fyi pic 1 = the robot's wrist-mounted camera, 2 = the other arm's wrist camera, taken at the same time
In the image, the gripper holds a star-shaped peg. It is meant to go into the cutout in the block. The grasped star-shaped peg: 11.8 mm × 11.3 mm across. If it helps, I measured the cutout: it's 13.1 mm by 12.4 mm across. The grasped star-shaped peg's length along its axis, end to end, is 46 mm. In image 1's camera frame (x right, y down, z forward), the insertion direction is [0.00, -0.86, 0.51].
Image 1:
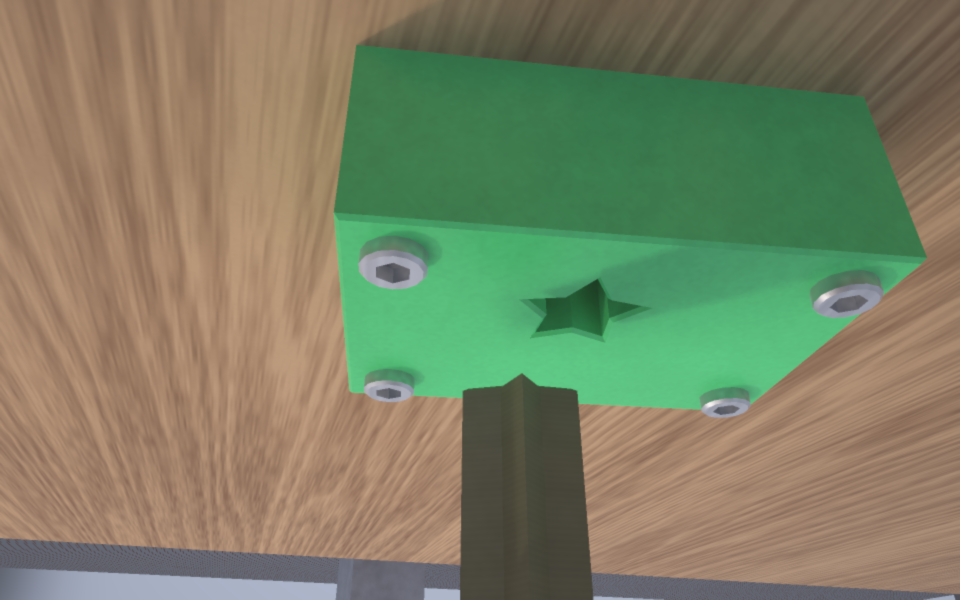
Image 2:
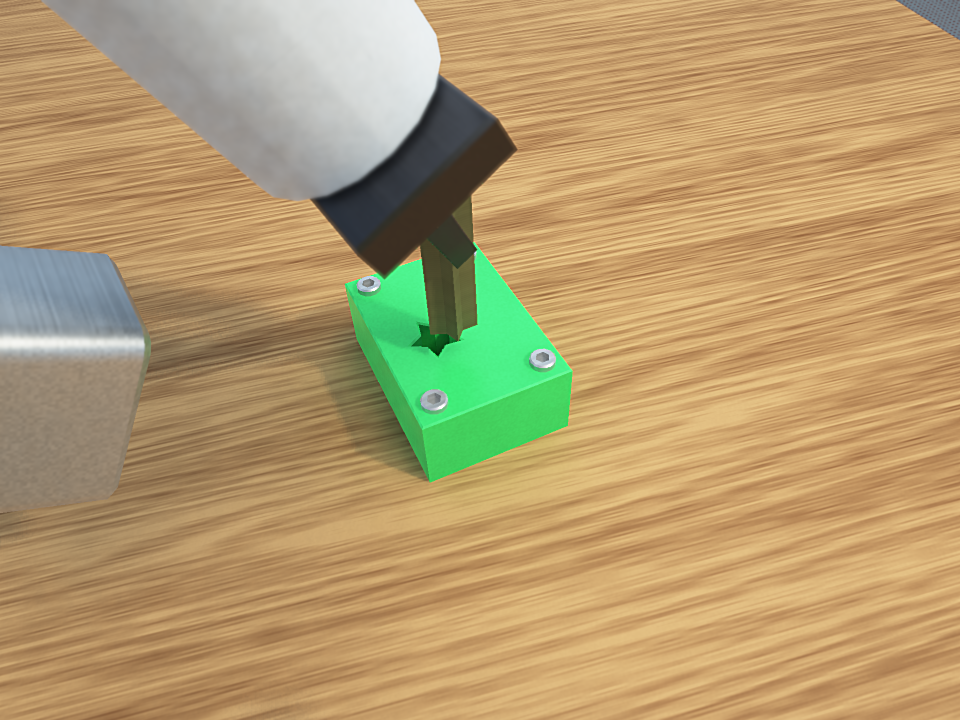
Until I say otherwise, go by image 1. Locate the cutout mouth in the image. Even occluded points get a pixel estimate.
(580,314)

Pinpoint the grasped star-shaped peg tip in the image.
(519,395)

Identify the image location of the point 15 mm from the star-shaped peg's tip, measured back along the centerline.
(523,542)

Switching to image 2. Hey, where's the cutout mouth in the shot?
(435,336)

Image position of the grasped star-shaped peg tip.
(452,325)

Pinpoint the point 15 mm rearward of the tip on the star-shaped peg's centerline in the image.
(448,278)

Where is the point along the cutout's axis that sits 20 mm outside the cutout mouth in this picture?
(428,277)

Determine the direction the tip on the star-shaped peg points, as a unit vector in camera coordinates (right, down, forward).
[0.03, 0.68, 0.74]

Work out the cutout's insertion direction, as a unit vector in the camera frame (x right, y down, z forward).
[0.03, 0.68, 0.74]

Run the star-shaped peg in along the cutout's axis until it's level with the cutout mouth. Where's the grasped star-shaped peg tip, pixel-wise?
(454,350)

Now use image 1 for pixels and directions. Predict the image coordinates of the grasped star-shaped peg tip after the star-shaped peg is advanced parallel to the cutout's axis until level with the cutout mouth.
(516,321)

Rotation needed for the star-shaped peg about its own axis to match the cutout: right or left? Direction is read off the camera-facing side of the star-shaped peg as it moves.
right

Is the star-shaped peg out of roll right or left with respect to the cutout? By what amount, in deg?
left, 7°

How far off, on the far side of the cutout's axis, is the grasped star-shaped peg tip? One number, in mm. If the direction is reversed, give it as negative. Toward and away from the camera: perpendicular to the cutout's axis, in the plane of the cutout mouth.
1

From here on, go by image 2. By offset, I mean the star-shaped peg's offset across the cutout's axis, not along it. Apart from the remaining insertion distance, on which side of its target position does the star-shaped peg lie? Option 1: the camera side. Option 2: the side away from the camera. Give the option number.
1

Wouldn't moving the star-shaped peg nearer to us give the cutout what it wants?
No
